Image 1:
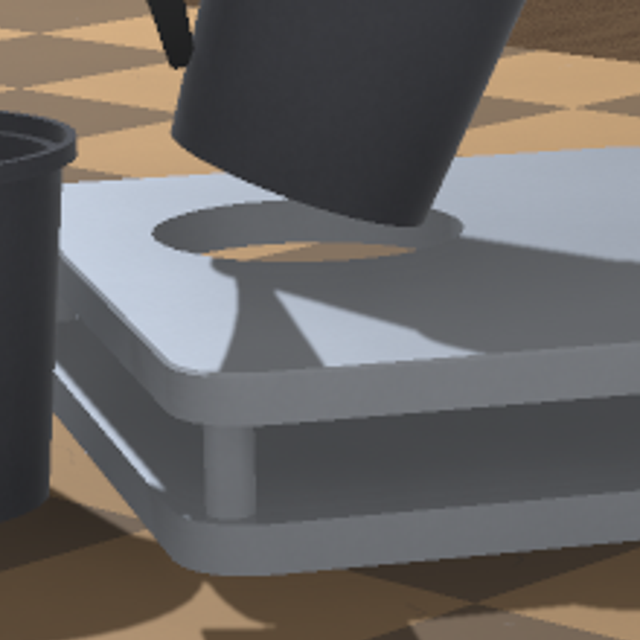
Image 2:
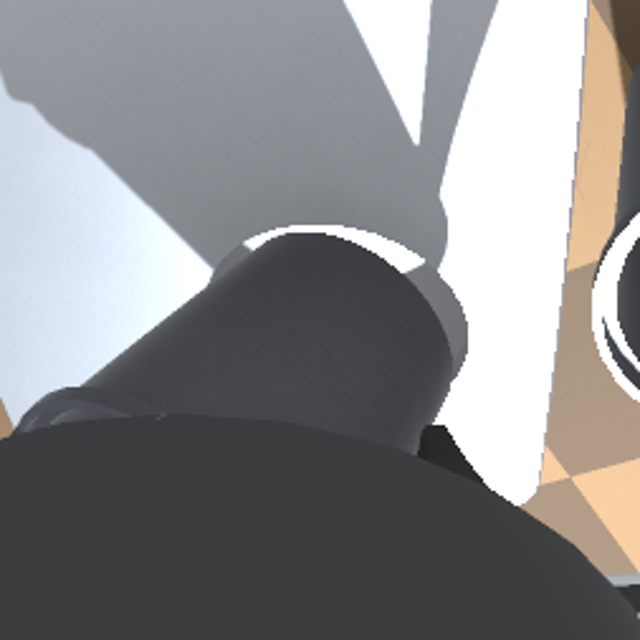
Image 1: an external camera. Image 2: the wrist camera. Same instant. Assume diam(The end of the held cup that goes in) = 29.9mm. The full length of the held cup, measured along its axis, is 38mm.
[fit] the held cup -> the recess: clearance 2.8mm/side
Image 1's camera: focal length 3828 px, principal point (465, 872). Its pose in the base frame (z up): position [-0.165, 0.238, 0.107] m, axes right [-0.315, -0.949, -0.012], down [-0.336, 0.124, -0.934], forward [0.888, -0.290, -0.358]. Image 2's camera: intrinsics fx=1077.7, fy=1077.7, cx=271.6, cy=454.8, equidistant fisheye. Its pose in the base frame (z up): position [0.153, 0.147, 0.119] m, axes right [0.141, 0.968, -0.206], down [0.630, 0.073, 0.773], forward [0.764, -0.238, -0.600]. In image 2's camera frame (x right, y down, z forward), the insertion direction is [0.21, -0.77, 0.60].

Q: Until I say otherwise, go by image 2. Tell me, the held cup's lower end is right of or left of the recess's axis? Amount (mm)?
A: 1.1 mm right

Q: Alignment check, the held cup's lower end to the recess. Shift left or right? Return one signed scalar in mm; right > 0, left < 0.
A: -1.1

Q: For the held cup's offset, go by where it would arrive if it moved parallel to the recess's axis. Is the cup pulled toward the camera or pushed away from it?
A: pulled

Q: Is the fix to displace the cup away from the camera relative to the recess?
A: Yes

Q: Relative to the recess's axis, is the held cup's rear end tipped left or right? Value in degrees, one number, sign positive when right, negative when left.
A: -20.2

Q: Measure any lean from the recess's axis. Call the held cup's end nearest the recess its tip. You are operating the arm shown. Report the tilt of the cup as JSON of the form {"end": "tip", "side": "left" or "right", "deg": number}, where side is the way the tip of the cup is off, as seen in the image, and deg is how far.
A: {"end": "tip", "side": "right", "deg": 20.2}

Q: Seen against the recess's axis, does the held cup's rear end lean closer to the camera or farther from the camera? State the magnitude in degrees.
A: 0.2° closer
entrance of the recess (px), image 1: (308, 229)
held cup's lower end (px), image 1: (298, 176)
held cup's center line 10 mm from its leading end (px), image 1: (327, 90)
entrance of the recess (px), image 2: (334, 329)
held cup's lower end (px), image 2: (341, 335)
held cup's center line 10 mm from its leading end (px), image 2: (300, 385)
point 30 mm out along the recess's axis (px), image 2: (290, 514)
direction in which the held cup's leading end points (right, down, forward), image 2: [0.53, -0.64, 0.55]
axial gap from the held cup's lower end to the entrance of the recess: 7.3 mm
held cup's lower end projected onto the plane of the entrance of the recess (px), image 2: (351, 295)
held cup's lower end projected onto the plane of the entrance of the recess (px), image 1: (299, 241)
